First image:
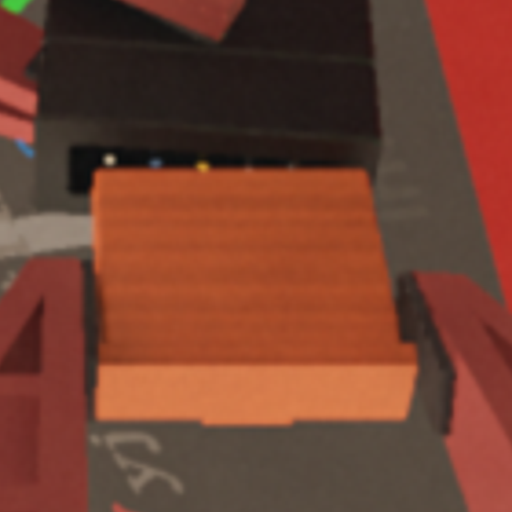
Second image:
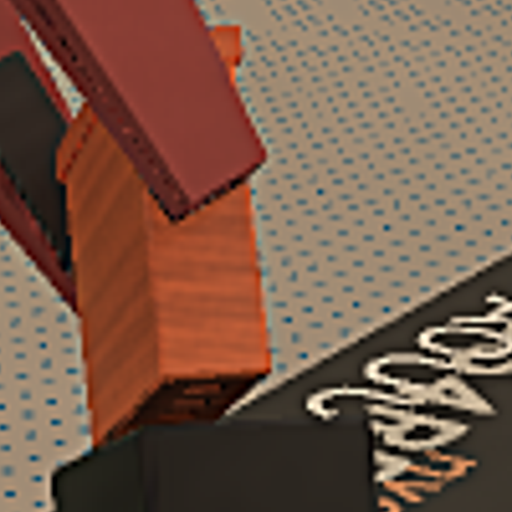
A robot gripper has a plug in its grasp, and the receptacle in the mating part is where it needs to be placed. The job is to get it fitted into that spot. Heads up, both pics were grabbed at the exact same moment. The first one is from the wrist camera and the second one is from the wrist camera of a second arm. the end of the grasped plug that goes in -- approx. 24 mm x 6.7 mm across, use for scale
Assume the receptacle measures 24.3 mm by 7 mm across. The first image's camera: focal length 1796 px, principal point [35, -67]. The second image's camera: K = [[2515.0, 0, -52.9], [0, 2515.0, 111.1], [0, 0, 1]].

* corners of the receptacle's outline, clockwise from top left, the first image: [68, 143], [342, 162], [332, 214], [66, 194]
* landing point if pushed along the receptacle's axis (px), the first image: [228, 176]
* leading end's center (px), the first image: [228, 193]

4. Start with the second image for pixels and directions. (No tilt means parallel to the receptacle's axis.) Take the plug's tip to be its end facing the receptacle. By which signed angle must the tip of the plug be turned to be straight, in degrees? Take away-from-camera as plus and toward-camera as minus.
+5°
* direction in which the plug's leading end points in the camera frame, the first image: [-0.01, -0.65, 0.76]
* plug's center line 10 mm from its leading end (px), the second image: [159, 260]
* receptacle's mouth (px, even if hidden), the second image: [196, 443]

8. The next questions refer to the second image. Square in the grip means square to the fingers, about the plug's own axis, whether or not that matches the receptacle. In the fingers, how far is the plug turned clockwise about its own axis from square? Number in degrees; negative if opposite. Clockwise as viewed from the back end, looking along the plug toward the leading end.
0
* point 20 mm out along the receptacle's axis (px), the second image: [170, 123]
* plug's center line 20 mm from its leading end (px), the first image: [251, 381]
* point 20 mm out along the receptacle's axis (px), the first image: [199, 364]

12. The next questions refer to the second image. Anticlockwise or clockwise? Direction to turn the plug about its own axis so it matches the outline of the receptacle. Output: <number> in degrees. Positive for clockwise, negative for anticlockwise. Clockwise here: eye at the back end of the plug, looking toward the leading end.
0
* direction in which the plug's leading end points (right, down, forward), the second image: [0.08, 0.95, -0.30]
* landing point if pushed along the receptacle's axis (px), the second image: [179, 447]

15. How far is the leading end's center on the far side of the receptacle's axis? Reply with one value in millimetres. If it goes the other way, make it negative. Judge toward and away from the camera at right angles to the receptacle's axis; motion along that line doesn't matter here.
2.1

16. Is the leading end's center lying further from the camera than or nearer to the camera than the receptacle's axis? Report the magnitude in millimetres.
further, 2.1 mm
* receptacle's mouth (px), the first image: [202, 179]
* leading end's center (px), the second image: [176, 416]
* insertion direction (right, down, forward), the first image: [0.08, -0.66, 0.75]

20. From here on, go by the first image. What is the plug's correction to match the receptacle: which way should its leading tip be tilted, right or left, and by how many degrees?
Right, 5 degrees

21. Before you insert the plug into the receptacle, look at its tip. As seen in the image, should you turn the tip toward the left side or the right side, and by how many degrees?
The right side, 5 degrees

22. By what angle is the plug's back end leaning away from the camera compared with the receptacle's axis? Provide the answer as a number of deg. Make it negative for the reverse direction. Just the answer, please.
0
